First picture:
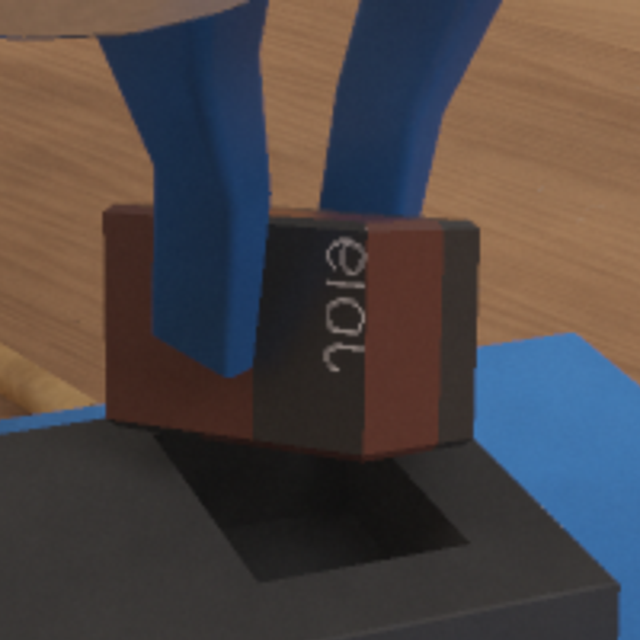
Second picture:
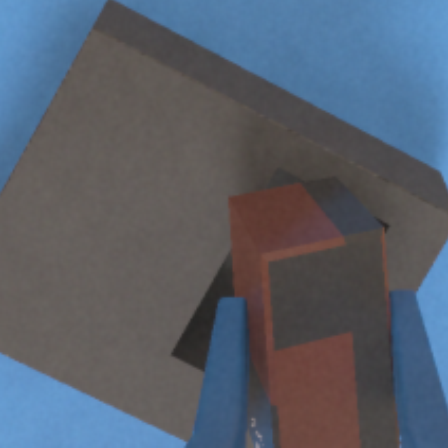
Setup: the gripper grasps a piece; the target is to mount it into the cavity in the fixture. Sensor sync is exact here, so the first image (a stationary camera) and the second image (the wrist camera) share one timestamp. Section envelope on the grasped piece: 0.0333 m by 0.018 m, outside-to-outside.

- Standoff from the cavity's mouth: 4.3 mm
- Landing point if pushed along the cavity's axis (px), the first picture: [290, 474]
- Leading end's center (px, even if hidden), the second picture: [288, 289]
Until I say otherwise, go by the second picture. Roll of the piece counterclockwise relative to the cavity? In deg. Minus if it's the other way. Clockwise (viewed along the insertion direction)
32
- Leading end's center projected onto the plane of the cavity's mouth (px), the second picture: [287, 272]
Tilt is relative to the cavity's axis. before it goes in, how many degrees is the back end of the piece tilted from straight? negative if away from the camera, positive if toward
+8°
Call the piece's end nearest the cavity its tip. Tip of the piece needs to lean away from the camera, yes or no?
No
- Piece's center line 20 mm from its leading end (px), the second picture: [329, 359]
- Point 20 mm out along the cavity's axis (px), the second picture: [284, 382]
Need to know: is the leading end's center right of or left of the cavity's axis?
Right
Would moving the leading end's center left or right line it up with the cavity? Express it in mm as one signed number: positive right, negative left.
-1.4
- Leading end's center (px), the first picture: [288, 436]
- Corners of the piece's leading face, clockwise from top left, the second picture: [232, 199], [329, 180], [343, 378], [245, 404]
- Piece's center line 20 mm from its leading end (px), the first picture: [290, 234]
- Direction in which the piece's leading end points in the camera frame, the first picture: [-0.04, 0.96, 0.28]
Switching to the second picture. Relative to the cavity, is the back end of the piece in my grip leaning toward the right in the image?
Yes
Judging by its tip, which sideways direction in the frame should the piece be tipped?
Right
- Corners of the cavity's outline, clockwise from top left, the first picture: [152, 434], [343, 404], [471, 544], [258, 583]
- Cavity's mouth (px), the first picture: [304, 486]
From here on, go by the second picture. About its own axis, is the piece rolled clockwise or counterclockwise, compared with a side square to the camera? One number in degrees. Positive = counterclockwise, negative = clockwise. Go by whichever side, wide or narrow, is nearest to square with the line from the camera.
-26
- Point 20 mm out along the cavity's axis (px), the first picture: [295, 298]
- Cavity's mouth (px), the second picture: [280, 290]
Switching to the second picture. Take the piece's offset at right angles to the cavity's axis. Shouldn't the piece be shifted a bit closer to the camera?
No
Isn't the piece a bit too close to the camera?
Yes
